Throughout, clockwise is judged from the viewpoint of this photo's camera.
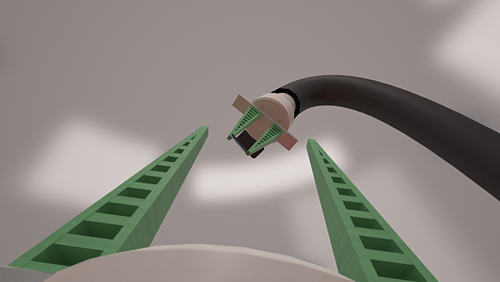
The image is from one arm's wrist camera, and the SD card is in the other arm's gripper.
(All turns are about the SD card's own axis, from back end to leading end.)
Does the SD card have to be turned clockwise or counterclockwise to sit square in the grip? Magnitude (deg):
counterclockwise, 10 deg
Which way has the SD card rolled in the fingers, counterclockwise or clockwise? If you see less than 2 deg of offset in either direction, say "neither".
clockwise
